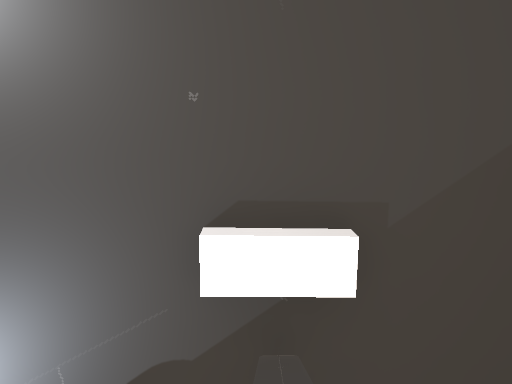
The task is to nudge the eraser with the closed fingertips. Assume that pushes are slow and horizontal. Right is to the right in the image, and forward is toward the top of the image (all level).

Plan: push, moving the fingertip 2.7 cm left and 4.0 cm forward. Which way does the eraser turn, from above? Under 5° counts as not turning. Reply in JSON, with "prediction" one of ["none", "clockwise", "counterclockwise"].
{"prediction": "clockwise"}

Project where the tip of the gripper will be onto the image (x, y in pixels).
(196, 245)

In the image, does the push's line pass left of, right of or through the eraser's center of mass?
Left of it
